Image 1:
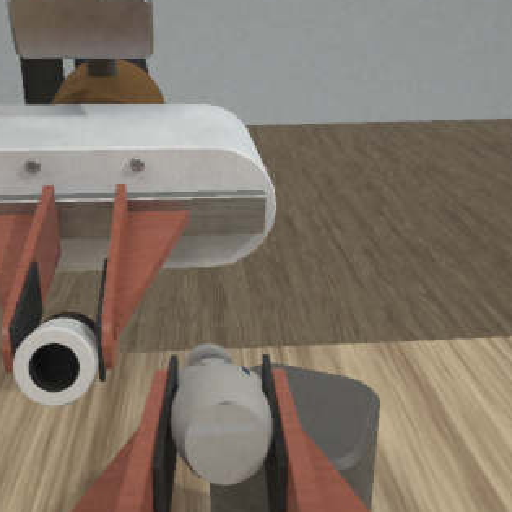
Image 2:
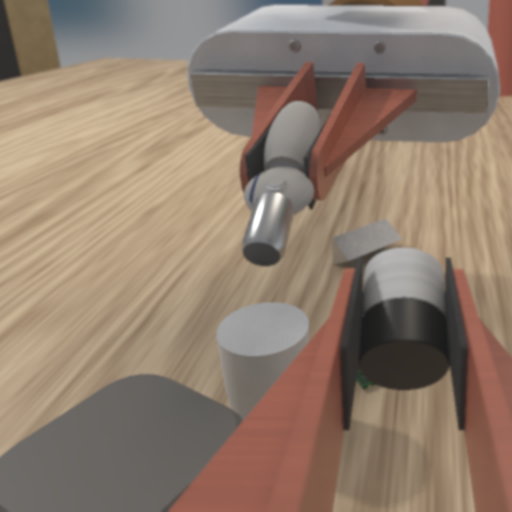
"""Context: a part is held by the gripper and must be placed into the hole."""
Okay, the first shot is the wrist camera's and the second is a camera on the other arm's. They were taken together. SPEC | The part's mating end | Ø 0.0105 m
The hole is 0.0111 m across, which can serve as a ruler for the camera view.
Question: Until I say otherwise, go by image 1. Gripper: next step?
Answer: Swing the part's back end 2.9° toward the bottom of the picture, pivoting on its tip. Shift the part 33.8 mm to the left and 0.8 mm toward the bottom of the picture. Then slide it straight in.
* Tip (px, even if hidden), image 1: [208, 366]
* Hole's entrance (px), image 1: [54, 367]
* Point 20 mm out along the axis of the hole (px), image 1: [37, 392]
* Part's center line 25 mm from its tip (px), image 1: [214, 391]
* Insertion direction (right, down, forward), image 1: [-0.11, -0.07, 0.99]
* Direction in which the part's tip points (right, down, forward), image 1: [-0.09, -0.02, 1.00]
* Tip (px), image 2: [261, 254]
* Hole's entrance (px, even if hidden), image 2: [403, 273]
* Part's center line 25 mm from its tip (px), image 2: [281, 183]
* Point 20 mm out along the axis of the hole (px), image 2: [403, 214]
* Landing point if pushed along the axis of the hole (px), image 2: [256, 273]
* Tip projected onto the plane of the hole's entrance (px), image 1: [206, 360]
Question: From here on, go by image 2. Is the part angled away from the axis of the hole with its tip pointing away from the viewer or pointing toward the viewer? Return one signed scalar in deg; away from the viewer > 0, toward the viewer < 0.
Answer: 3.2
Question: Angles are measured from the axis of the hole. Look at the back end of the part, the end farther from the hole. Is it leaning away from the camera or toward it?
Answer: Toward it
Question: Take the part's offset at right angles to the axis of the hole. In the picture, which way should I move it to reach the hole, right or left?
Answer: right
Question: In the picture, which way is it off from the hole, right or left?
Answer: left
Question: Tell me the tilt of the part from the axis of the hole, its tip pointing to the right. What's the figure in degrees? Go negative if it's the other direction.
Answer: -0.9
